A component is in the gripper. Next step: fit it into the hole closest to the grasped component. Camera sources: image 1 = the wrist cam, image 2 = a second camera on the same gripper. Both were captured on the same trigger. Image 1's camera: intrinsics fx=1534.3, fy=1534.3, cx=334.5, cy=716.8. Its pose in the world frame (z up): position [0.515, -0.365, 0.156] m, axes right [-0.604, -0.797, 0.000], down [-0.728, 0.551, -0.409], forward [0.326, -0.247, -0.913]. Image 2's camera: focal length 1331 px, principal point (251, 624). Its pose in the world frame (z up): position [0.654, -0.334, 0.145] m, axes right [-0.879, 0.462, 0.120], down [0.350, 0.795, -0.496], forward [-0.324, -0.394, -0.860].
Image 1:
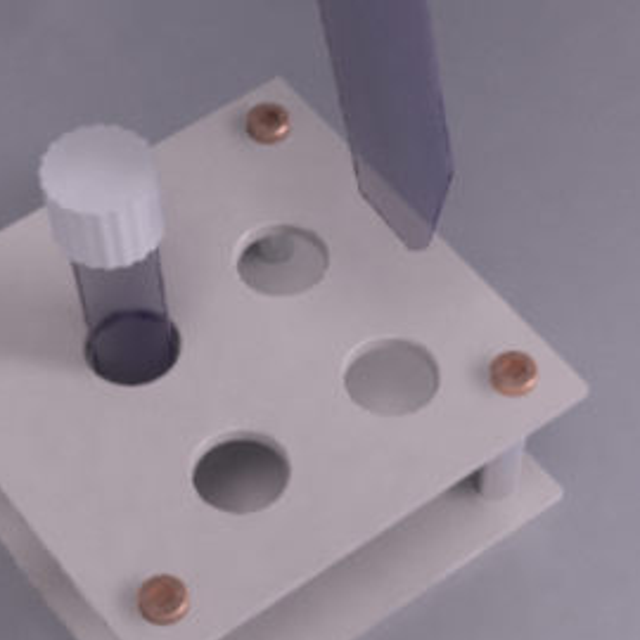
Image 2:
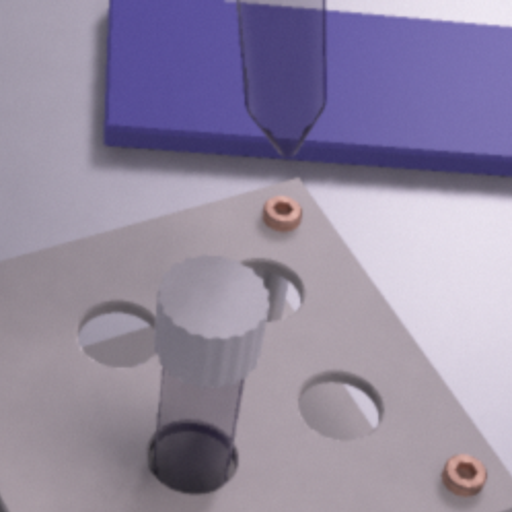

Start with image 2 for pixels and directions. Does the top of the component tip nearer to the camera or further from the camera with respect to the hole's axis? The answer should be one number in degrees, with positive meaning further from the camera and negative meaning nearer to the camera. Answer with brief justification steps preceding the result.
If it were straight, the component would be seen about 50° from end-on
It's seen about 40° from end-on
Its top leans 50 - 40 = 10° nearer to the camera, so its leading end points further from the camera
So: -10
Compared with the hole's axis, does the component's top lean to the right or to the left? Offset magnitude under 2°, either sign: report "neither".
left
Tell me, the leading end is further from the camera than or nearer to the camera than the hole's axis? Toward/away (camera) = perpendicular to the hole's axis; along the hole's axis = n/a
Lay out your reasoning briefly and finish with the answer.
Image 2: leading end at (288, 149), hole at (263, 289)
Image 1: leading end at (418, 243), hole at (390, 374)
Let g be the gap along the axis, d the offset away from image 2's camera, and s the offset to the right in image 2
s ≈ 0.0 mm
In image 2 it looks 14.9 mm out along the axis: 0.7 g + 0.71 d = 14.9
In image 1 it looks 1.9 mm across the axis (right is positive): 1.0 d + 0.09 s = 1.9
Solving: g = 19.4 mm, d = 1.9 mm
So: further
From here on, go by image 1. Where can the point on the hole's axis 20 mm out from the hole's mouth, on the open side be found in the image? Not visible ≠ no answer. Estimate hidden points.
(397, 238)
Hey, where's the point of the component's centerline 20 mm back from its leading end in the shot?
(381, 46)
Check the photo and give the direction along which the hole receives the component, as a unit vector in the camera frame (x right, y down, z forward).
[0.00, 0.41, 0.91]
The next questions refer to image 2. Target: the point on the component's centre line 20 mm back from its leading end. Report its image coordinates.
(281, 3)
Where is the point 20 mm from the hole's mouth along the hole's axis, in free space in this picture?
(287, 155)
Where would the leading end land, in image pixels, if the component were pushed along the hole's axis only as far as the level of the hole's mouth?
(265, 277)
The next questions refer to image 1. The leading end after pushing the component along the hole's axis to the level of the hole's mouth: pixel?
(409, 374)
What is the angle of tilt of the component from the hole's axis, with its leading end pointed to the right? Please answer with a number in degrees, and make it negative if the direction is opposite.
+12
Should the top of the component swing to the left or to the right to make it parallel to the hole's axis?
right
